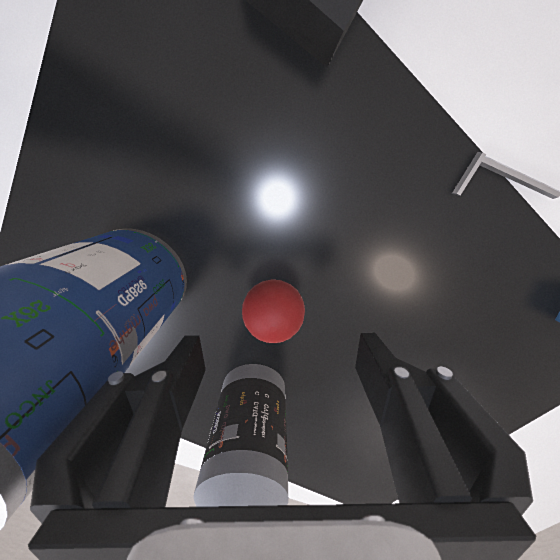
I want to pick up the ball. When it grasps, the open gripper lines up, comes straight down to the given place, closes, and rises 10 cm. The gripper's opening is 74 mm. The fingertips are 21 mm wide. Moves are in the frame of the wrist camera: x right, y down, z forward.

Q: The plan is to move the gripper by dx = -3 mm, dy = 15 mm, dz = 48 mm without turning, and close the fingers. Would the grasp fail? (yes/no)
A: yes
